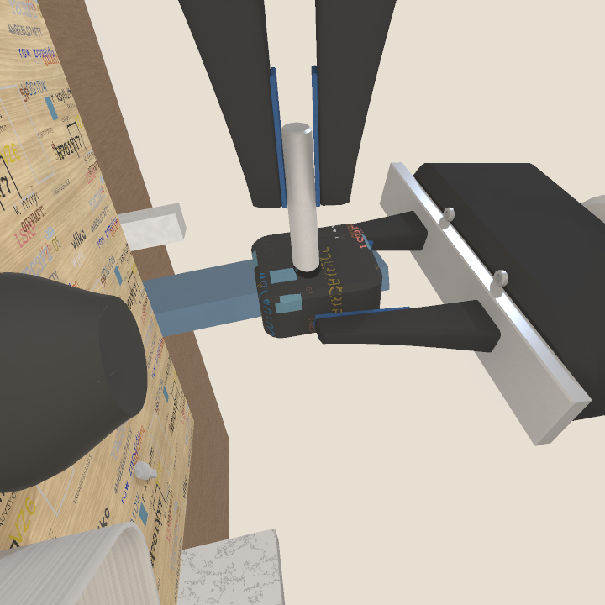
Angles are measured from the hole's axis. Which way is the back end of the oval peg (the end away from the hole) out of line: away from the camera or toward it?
Away from the camera

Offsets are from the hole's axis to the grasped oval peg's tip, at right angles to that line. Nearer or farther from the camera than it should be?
nearer

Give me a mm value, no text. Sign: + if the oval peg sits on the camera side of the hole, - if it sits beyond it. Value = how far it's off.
11

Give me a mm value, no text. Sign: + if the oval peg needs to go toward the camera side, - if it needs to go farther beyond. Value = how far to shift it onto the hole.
-11

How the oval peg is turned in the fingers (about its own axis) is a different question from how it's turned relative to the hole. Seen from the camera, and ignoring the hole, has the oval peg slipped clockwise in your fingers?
No

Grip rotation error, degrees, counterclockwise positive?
+10°

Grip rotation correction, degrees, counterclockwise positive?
-10°
